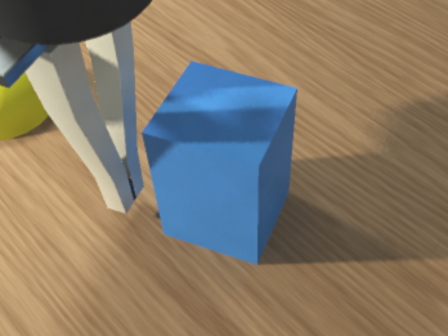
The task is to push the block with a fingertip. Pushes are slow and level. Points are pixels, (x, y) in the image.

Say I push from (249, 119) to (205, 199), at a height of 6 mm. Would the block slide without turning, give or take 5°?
No
